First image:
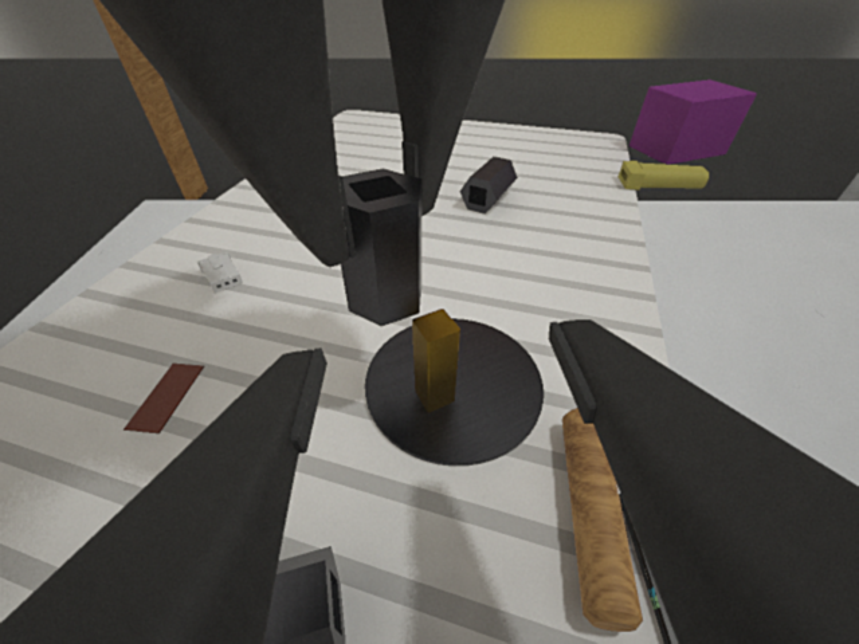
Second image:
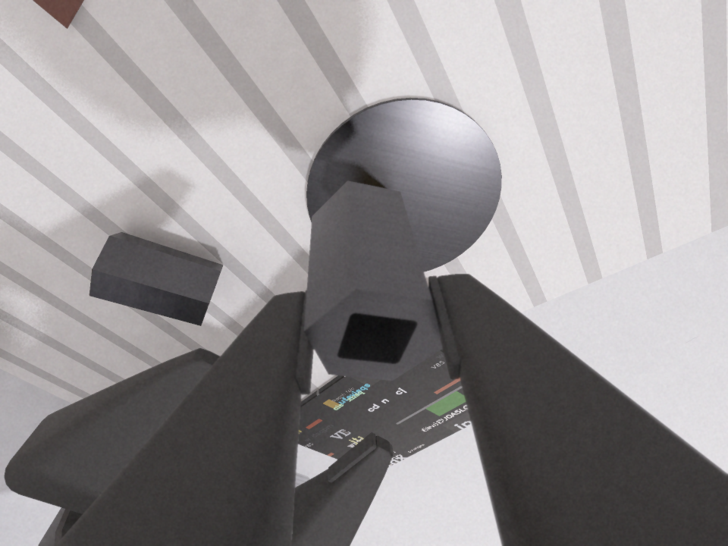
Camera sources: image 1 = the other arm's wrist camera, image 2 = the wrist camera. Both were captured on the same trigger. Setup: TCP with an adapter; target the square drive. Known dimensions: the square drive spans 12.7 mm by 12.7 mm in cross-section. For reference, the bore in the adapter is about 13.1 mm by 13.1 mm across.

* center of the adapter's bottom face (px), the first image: (386, 299)
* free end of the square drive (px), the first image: (435, 324)
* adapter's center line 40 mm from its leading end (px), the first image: (377, 191)
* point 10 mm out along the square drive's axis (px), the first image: (436, 302)
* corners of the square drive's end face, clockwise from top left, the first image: (411, 319), (443, 307), (461, 330), (427, 342)
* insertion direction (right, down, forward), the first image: [0.00, 0.72, 0.70]
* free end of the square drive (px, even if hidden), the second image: (383, 270)
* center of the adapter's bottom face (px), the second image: (362, 225)
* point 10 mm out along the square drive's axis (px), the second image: (386, 291)
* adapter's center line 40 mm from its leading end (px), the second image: (375, 335)
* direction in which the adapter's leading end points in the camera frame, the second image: [-0.07, -0.63, 0.77]
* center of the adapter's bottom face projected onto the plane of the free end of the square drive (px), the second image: (362, 219)
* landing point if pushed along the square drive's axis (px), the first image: (387, 306)
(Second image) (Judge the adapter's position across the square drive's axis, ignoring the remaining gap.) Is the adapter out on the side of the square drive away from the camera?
No
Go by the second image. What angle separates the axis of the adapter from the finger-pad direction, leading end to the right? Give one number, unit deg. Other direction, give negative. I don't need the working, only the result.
-1
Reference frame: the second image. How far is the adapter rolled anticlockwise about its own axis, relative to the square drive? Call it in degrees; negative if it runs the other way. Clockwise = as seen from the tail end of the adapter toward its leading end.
0
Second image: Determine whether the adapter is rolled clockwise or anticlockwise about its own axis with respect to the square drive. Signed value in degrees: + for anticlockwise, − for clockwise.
0
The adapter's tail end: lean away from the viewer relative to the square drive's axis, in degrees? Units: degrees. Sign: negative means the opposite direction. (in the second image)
0
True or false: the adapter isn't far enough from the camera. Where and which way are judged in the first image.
False
